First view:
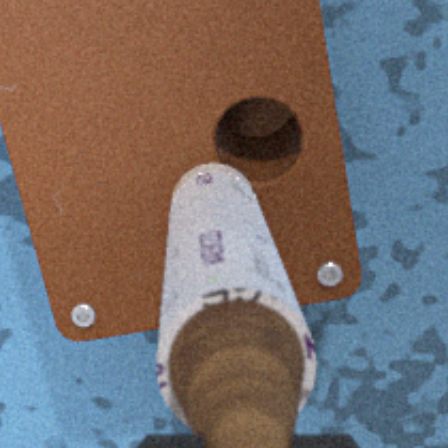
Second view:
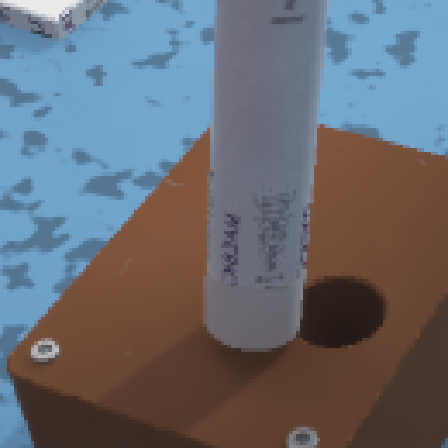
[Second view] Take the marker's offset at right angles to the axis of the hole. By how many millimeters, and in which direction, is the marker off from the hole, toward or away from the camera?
2 mm toward the camera
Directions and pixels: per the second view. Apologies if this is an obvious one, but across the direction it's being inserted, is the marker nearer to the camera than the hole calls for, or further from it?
nearer
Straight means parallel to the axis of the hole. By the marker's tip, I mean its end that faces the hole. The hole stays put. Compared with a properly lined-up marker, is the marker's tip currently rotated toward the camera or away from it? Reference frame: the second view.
The tip is rotated 6° toward the camera.
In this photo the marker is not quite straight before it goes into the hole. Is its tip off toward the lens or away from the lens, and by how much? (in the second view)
Toward the lens, 6°
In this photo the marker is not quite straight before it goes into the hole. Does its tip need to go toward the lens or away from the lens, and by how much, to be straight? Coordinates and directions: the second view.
Away from the lens, 6°
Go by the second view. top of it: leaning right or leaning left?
right
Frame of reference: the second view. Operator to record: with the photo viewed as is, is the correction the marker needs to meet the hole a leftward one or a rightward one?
Rightward
